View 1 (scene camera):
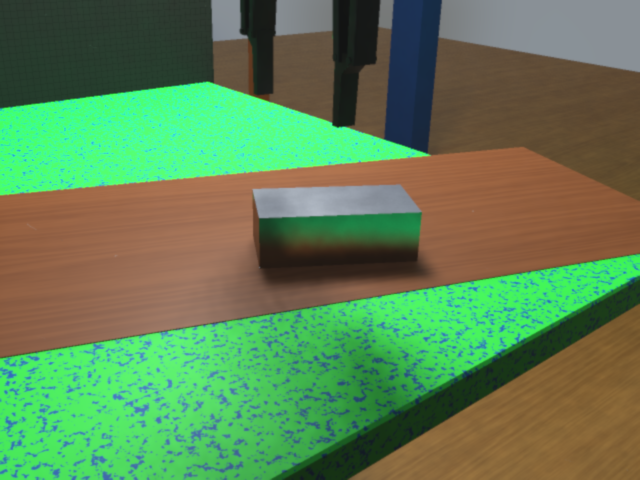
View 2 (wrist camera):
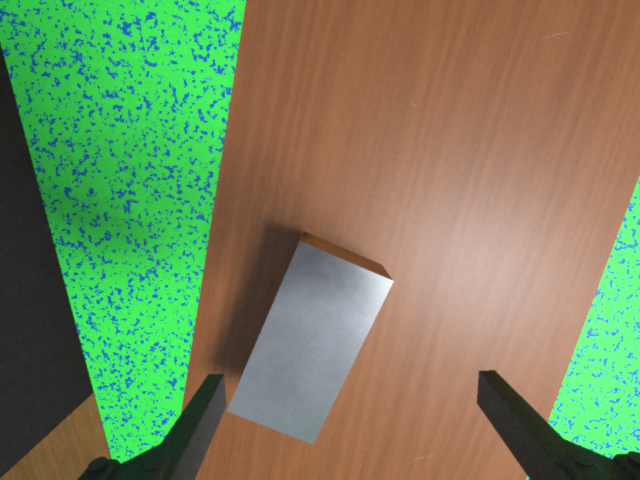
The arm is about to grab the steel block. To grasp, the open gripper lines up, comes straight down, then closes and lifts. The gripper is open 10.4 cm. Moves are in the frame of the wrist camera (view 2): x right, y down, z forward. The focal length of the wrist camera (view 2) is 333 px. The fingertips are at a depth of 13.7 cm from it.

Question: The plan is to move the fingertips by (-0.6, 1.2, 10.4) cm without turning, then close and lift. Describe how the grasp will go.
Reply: A finger hits the steel block on the way in.
